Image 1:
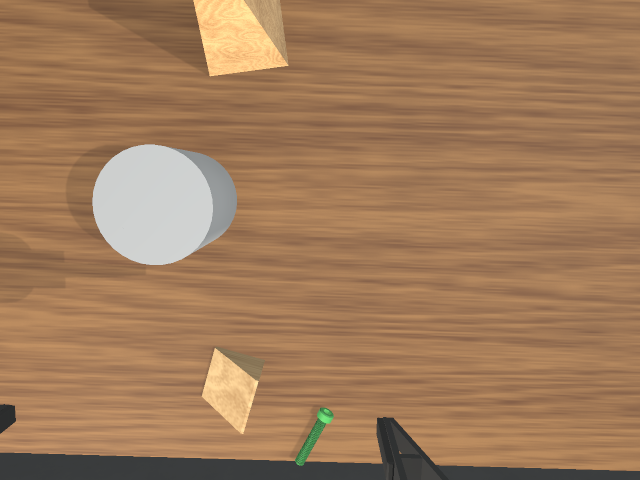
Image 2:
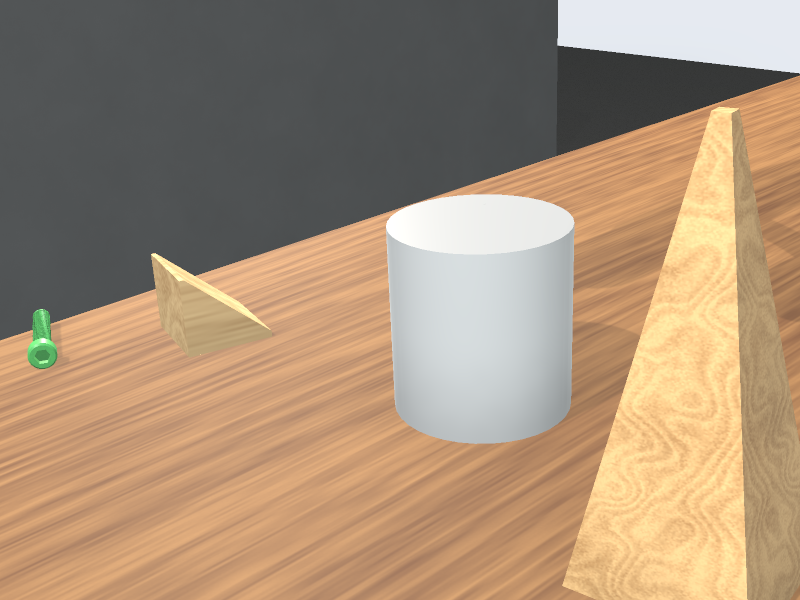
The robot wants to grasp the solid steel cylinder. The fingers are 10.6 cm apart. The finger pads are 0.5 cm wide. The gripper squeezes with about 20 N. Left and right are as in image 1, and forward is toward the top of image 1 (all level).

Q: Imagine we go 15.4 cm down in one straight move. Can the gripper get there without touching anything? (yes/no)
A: yes
